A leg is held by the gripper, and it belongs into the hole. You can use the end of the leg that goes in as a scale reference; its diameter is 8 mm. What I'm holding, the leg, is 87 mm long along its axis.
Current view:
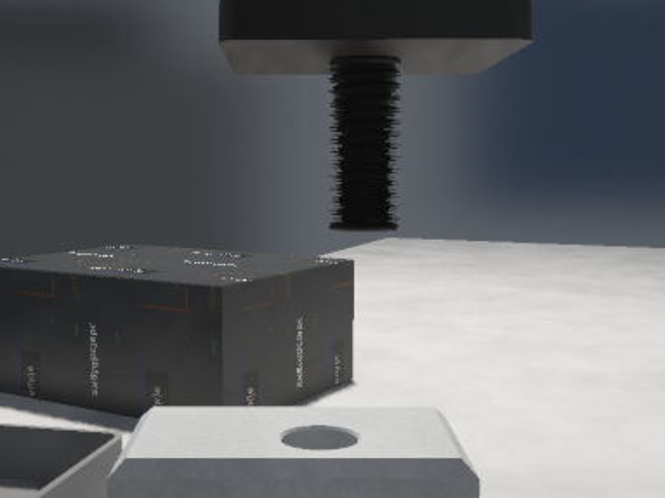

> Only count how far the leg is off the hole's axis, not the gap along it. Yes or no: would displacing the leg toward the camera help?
No

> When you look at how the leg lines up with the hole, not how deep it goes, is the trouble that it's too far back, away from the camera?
No

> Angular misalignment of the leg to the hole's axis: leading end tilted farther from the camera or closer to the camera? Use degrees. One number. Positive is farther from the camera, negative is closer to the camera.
-2

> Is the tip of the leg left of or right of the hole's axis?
right

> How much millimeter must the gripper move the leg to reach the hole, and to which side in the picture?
4.8 mm to the left
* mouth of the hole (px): [319, 437]
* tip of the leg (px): [364, 229]
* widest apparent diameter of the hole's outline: 76 px
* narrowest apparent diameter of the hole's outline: 23 px
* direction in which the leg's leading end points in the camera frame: [0.00, 0.99, 0.12]
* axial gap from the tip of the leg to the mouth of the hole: 24.7 mm
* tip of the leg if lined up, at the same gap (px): [320, 226]
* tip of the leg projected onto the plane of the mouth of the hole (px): [361, 448]
